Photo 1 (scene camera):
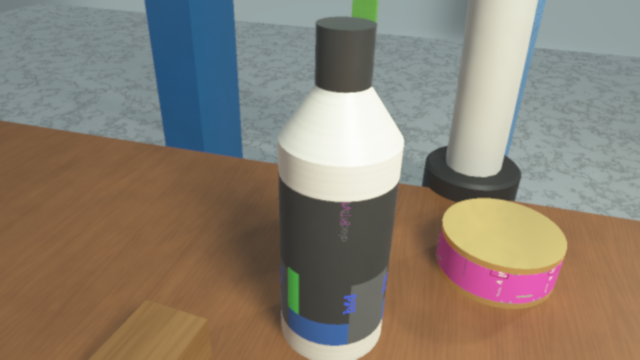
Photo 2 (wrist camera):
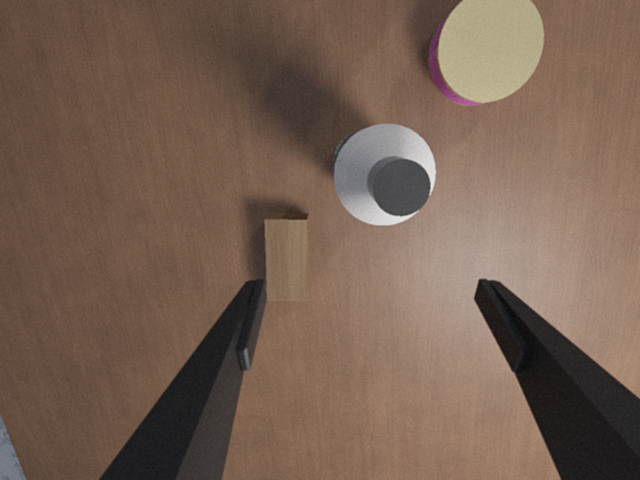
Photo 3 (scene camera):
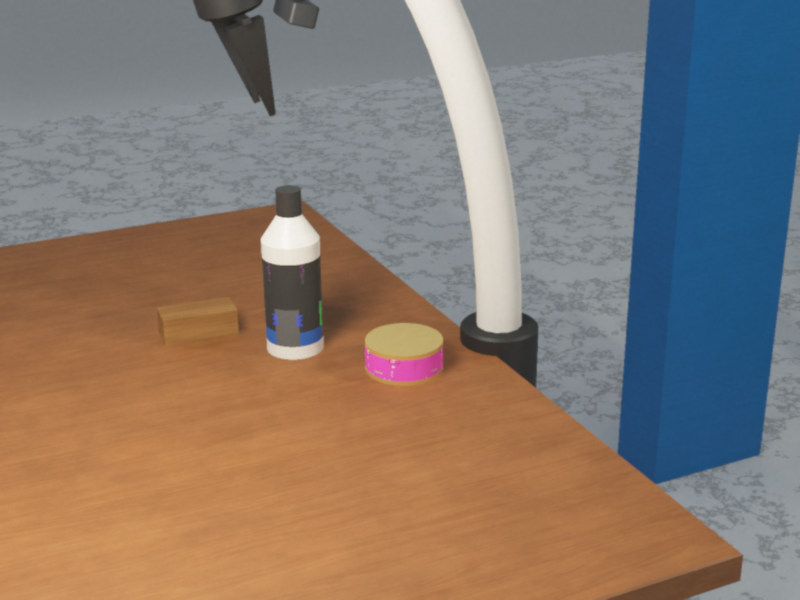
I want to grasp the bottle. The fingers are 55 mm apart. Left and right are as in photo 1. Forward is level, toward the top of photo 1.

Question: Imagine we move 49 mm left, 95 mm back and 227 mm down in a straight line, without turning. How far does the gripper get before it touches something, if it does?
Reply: All the way
